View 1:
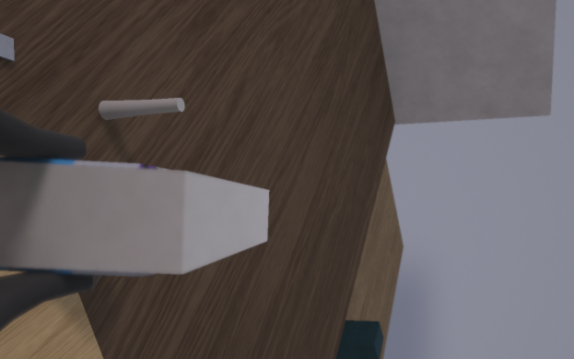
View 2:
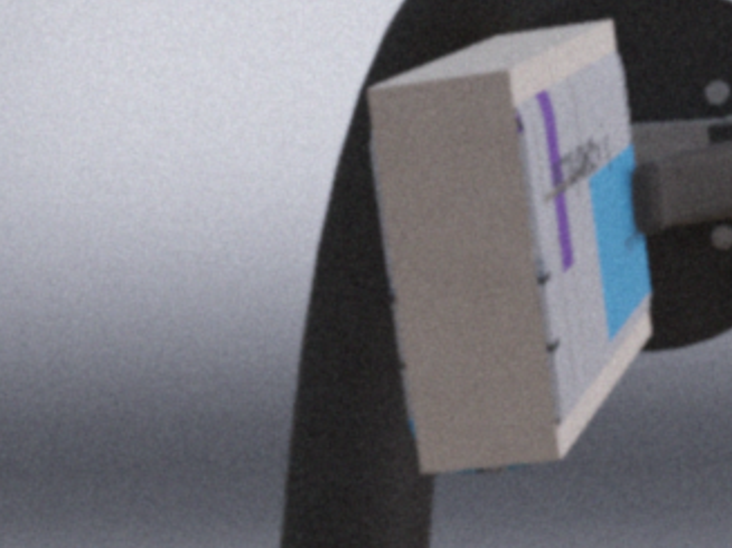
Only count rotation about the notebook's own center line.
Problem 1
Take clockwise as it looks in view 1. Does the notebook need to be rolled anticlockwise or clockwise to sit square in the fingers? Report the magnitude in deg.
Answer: Anticlockwise, 4.0 deg
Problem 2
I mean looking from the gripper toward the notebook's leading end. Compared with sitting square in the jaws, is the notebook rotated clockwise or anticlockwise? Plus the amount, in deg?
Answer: Clockwise, 4.0 deg
